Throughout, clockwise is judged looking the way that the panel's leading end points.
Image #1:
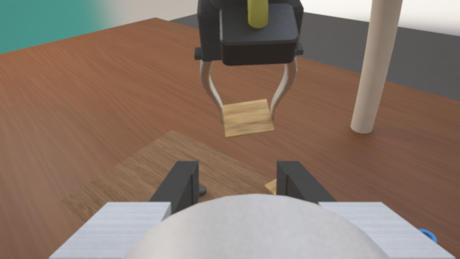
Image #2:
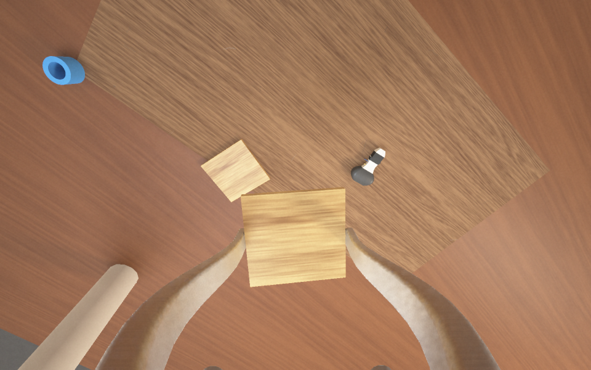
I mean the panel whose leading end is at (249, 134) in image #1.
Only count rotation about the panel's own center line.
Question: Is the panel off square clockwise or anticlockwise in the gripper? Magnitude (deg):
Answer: 5.4° clockwise
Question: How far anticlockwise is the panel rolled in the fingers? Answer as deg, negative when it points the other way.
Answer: -5.4
